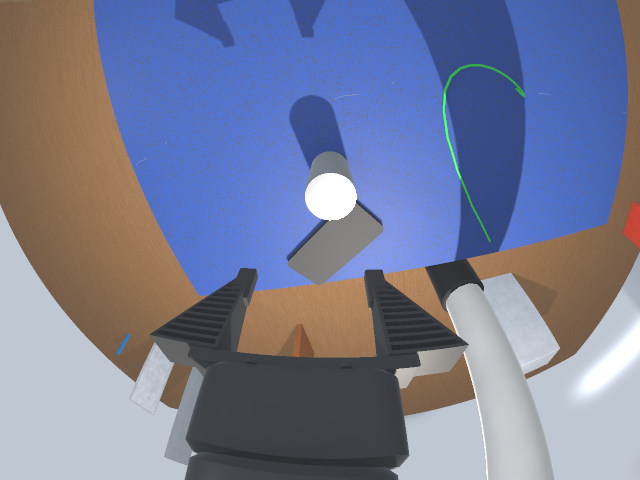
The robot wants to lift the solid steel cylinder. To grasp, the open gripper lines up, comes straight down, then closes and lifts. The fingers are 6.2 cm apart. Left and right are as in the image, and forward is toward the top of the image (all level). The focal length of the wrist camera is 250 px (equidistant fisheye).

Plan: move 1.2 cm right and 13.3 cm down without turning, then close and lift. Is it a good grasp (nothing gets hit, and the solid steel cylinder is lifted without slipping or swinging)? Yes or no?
Yes

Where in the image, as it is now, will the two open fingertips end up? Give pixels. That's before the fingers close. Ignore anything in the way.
(300, 188) and (360, 189)

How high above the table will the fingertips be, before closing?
6.6 cm

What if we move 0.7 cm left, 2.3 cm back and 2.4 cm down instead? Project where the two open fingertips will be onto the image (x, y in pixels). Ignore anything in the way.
(260, 275) and (346, 277)

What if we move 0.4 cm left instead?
(250, 272) and (357, 274)

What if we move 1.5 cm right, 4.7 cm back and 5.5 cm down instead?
(297, 274) and (368, 274)

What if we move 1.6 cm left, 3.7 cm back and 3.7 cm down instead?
(256, 276) and (333, 278)
